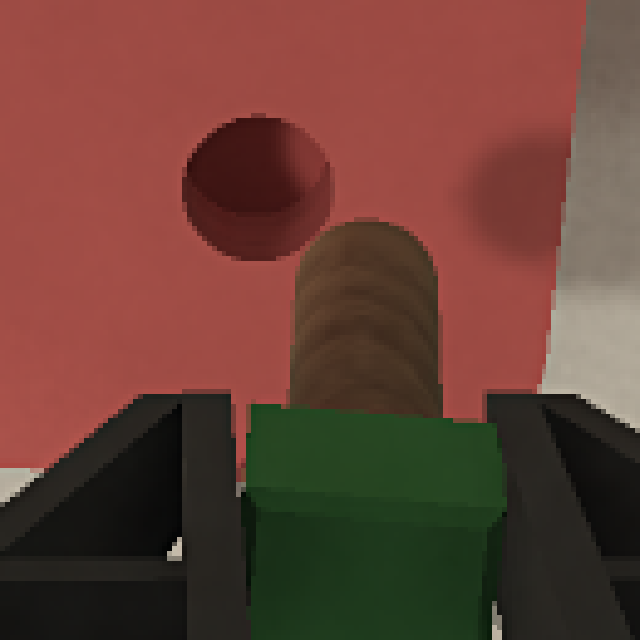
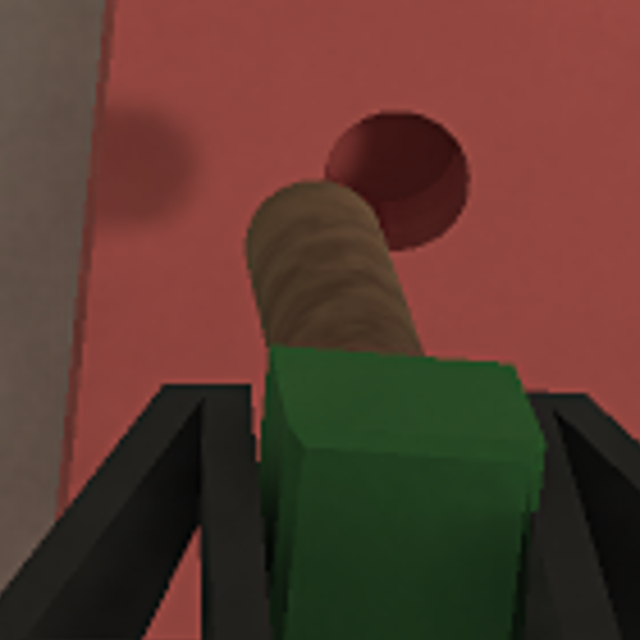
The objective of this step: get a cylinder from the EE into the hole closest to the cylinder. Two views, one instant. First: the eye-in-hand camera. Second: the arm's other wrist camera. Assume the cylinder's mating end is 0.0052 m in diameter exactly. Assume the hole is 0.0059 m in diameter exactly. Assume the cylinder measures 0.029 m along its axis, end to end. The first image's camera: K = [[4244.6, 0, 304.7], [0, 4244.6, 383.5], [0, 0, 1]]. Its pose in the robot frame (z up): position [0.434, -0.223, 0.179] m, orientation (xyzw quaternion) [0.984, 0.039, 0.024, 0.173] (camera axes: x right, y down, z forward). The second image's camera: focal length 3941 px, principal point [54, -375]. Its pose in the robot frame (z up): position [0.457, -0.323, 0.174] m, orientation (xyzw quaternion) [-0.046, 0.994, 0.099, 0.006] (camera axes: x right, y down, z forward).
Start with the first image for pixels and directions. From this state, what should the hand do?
Tilt the cylinder's back end 3° to the right, pivoting on its tip. Shift the cylinder 4 mm to the left and 1 mm toward the viewer. Then slide it straight in.
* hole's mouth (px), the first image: [258, 189]
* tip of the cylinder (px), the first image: [366, 286]
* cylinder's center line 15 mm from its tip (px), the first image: [365, 443]
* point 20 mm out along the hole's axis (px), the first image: [271, 366]
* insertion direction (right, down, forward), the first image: [-0.03, -0.34, 0.94]
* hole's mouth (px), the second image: [396, 181]
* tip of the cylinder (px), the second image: [313, 246]
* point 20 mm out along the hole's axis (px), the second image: [433, 372]
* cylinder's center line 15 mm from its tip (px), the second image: [355, 391]
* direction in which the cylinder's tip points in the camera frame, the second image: [-0.03, -0.17, 0.98]
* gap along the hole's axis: 10 mm
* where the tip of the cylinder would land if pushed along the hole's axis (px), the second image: [303, 162]
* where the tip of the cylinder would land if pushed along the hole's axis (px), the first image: [355, 206]
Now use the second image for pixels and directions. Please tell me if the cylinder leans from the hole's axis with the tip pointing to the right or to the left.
left
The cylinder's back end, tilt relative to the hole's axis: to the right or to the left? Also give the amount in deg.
3° right
